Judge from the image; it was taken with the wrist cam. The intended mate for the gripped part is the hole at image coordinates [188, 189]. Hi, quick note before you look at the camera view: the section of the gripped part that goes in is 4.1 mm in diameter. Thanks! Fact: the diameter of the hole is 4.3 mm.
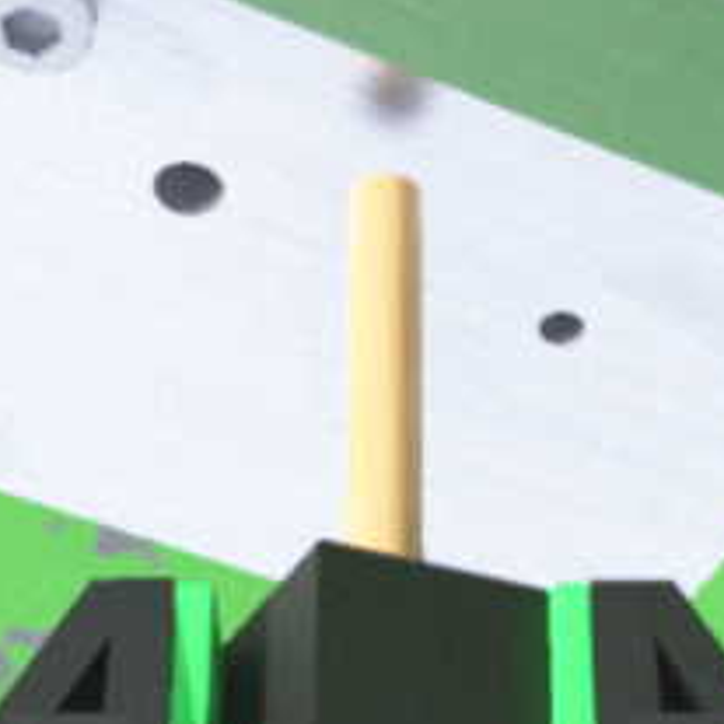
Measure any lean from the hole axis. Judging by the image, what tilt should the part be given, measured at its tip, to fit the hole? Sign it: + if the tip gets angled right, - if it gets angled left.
4°
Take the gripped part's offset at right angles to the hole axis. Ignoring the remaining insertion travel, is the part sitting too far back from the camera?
No.
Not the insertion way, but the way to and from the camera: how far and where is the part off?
5 mm too close to the camera
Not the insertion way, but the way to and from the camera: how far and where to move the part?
5 mm farther from the camera
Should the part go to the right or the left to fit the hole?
It should go to the left.
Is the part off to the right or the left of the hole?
It's off to the right.
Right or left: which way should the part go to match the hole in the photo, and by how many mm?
Left, 11 mm
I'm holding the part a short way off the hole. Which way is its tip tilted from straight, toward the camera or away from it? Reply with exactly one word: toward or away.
toward
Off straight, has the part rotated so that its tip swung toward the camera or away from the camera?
Toward the camera
